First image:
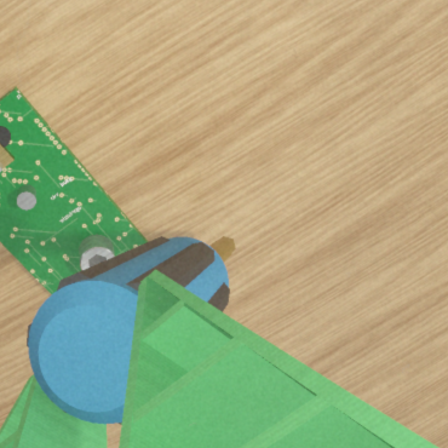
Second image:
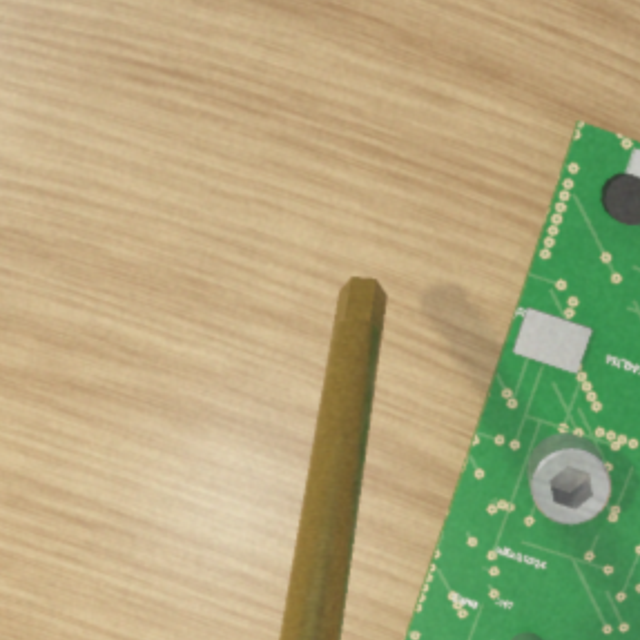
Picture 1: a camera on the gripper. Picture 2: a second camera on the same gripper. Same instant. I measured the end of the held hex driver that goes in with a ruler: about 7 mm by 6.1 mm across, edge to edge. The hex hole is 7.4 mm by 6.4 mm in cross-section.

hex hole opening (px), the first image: (97, 263)
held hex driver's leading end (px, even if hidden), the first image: (226, 245)
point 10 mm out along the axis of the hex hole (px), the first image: (99, 278)
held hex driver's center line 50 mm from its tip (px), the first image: (201, 267)
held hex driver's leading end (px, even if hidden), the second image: (363, 291)
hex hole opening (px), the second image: (571, 487)
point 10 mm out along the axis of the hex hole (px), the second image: (578, 508)
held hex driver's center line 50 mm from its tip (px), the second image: (321, 562)
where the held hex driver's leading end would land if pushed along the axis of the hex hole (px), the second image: (364, 286)
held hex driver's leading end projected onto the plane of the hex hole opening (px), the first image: (223, 239)

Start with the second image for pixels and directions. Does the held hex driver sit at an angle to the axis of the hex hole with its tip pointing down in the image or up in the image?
up

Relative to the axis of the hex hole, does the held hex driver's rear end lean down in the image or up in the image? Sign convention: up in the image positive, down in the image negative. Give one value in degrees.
-31

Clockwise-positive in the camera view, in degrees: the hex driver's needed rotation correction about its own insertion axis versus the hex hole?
12°

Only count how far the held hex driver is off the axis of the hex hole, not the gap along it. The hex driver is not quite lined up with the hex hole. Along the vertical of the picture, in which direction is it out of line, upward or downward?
Upward

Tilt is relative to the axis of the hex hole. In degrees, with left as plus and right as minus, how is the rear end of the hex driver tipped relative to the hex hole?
+3°

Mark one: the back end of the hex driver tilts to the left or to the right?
left
